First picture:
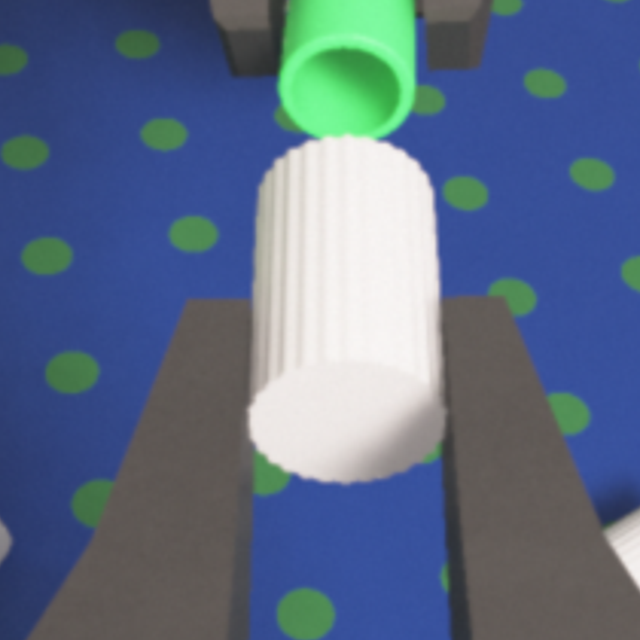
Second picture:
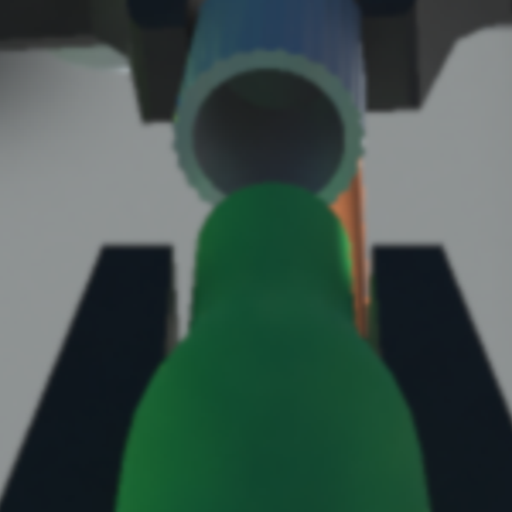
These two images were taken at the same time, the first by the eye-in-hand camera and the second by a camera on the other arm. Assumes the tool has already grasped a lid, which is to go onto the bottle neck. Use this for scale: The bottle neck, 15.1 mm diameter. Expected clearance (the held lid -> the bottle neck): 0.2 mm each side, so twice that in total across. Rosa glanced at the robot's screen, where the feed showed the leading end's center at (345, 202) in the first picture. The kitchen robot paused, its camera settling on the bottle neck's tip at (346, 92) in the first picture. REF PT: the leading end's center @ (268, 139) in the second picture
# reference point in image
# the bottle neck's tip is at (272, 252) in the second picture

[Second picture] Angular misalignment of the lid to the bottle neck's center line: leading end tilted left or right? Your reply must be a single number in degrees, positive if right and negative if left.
-2
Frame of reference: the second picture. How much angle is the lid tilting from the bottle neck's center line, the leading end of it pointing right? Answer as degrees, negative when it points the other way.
-2
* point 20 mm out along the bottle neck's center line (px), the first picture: (338, 210)
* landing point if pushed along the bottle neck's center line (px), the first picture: (348, 149)
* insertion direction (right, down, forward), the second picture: [0.03, 0.41, -0.91]
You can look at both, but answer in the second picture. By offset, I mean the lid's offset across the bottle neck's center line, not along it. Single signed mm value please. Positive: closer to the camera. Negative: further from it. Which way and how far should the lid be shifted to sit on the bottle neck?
-8.2
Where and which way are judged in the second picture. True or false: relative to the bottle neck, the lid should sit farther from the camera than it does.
True
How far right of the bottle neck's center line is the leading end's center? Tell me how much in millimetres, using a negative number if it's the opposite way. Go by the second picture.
-0.4
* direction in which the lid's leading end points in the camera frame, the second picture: [-0.02, 0.45, -0.89]
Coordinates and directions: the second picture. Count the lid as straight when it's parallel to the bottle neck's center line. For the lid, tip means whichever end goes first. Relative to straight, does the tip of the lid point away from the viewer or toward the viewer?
away
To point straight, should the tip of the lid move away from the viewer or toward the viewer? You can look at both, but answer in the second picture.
toward
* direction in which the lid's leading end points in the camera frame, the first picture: [-0.02, -0.75, 0.66]
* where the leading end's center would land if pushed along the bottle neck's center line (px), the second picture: (268, 174)
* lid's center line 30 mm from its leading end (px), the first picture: (347, 413)
